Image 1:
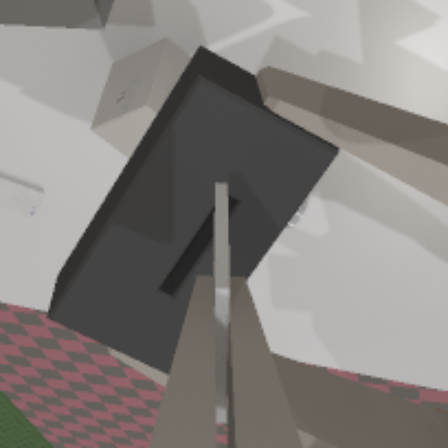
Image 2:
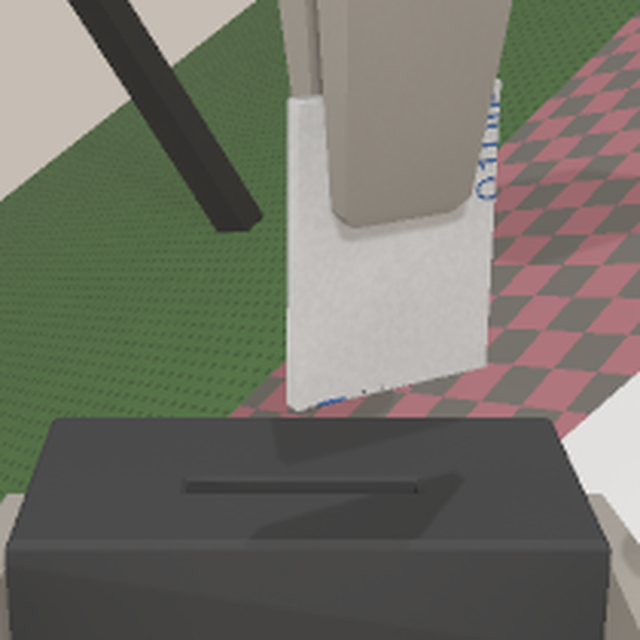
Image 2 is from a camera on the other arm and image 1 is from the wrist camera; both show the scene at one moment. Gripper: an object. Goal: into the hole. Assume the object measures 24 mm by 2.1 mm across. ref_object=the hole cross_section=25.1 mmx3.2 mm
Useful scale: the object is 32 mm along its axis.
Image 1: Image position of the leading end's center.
(219, 242)

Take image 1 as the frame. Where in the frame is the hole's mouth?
(197, 247)

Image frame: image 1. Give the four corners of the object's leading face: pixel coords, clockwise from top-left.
(215, 182), (227, 182), (224, 299), (212, 298)

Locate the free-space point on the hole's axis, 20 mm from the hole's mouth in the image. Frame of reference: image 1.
(195, 310)

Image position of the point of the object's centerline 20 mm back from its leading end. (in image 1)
(220, 309)

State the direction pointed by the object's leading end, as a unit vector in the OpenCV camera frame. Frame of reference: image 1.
[0.01, -0.40, 0.91]

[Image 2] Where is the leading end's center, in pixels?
(389, 386)

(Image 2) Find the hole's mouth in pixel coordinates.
(302, 484)

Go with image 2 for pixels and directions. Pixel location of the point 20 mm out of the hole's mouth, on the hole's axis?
(303, 311)

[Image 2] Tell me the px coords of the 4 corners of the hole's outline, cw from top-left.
(187, 477), (416, 477), (419, 491), (185, 491)

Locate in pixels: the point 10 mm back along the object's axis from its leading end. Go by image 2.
(392, 297)

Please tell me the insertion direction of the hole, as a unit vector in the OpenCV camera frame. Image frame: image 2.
[0.00, 0.95, 0.30]

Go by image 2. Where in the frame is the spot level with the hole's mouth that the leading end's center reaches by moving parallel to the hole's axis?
(386, 482)

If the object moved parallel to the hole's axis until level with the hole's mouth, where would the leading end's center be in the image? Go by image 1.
(219, 210)

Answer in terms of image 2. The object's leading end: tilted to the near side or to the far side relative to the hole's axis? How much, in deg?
0°

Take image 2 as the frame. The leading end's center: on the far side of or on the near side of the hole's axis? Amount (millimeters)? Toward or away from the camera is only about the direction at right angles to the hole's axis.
1 mm to the far side

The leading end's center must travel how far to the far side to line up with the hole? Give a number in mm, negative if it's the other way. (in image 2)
-1

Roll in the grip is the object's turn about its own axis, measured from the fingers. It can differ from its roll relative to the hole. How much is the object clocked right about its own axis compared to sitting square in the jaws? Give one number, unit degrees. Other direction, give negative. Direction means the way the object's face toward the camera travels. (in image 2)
0

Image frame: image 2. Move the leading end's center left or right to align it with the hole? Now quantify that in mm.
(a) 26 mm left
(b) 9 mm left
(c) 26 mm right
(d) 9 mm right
b

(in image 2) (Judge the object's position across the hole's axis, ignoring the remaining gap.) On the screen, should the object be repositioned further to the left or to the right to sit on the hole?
It should be repositioned further to the left.

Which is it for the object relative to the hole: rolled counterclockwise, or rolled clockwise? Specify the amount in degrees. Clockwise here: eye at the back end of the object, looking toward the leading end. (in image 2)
29° counterclockwise

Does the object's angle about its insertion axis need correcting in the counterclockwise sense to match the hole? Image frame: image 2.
No.

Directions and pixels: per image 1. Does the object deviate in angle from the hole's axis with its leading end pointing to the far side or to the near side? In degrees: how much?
0°
